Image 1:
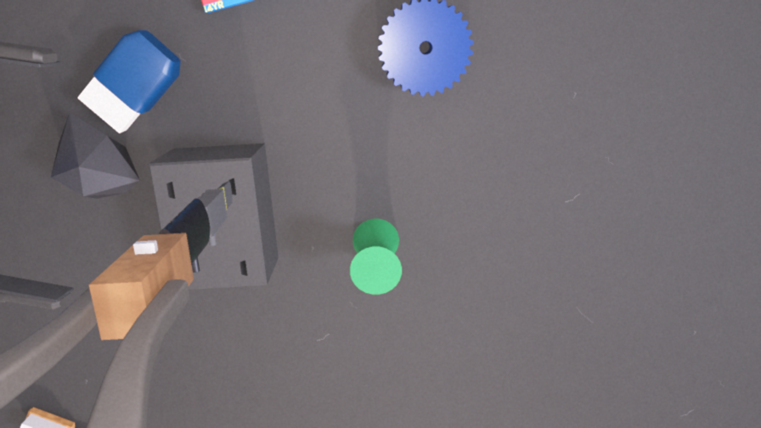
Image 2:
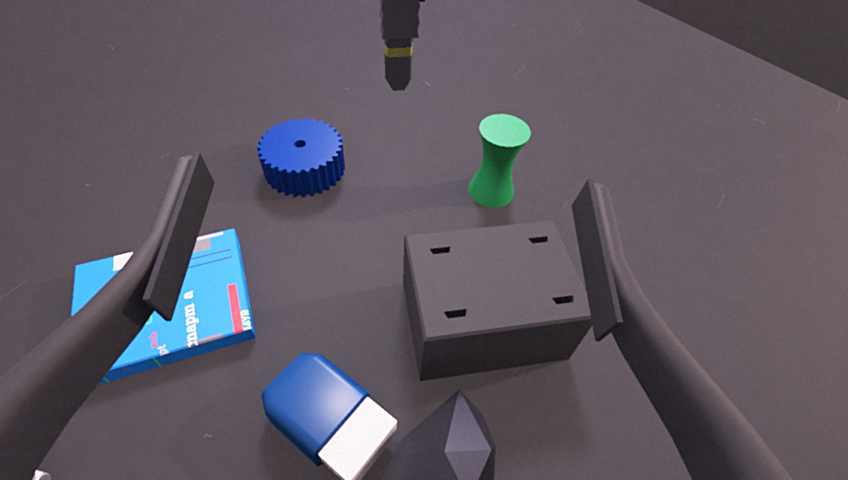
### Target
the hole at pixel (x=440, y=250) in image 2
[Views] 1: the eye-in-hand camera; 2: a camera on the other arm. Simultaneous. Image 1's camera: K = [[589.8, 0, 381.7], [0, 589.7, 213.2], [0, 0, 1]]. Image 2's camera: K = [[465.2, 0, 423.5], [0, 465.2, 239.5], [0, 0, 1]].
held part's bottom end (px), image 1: (229, 189)
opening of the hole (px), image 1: (232, 186)
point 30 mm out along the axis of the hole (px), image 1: (214, 206)
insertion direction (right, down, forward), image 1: [-0.01, -0.30, 0.95]
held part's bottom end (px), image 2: (398, 89)
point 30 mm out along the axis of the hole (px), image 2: (447, 195)
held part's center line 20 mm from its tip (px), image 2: (399, 21)
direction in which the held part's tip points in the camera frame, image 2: [-0.05, 0.63, 0.78]
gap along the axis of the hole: 60.9 mm
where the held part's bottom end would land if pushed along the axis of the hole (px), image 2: (397, 224)
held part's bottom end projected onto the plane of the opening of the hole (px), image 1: (262, 153)
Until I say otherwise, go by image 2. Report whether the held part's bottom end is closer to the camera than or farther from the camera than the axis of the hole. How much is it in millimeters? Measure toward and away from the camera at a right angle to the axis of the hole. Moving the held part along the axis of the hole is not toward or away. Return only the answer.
farther, 11.7 mm
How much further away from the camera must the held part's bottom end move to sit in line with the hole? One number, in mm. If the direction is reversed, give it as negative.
-11.7
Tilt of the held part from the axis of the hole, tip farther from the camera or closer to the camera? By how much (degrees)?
0°
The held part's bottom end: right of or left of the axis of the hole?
left
